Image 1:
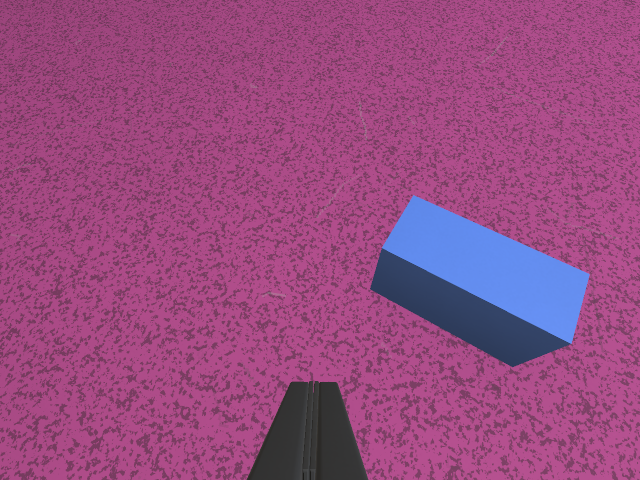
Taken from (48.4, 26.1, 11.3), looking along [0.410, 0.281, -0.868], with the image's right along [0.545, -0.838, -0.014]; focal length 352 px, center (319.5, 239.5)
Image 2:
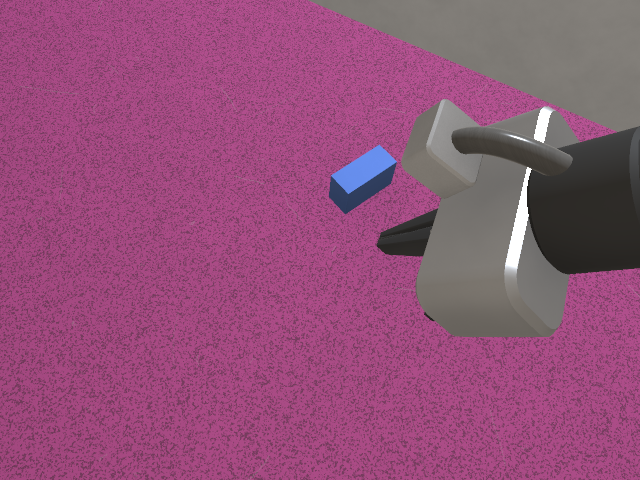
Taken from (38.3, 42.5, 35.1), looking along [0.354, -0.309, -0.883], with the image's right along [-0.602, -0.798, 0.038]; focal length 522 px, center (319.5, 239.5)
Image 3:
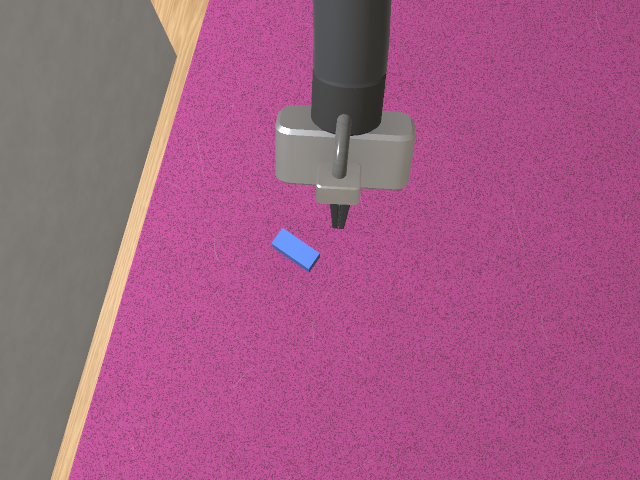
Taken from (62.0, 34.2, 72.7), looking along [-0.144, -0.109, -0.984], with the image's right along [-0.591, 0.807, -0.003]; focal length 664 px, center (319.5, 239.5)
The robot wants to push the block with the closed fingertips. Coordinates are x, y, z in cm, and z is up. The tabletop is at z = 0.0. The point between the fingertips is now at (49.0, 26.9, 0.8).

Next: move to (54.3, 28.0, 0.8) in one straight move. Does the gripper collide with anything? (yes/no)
yes

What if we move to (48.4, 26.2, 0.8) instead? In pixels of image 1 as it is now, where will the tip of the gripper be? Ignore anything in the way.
(325, 440)
